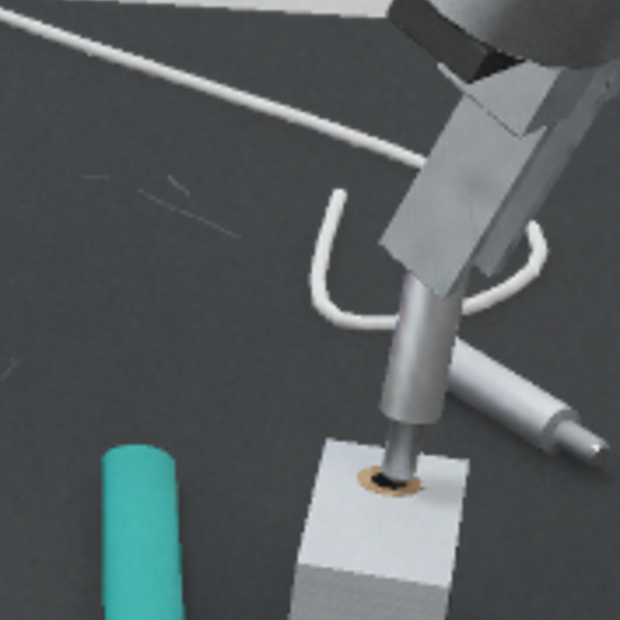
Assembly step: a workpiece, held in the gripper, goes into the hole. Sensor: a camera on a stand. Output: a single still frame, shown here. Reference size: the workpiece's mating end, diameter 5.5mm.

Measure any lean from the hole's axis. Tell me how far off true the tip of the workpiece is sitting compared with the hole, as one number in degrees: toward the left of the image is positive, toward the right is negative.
2°
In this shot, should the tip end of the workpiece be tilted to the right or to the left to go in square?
It should be tilted to the right.
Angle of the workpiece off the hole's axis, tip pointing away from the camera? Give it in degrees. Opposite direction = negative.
-5
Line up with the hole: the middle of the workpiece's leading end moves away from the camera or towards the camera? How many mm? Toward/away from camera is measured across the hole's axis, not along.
1.3 mm away
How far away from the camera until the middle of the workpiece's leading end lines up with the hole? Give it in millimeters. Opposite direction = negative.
1.3
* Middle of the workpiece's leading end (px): x=397, y=477
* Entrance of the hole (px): x=389, y=481
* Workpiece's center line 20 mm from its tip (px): x=420, y=358
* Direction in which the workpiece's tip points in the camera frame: [-0.14, 0.92, 0.38]
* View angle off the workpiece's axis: 69 degrees
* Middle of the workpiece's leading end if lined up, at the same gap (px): x=390, y=472
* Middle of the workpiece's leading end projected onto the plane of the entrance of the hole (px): x=395, y=486
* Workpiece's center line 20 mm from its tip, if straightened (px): x=414, y=361
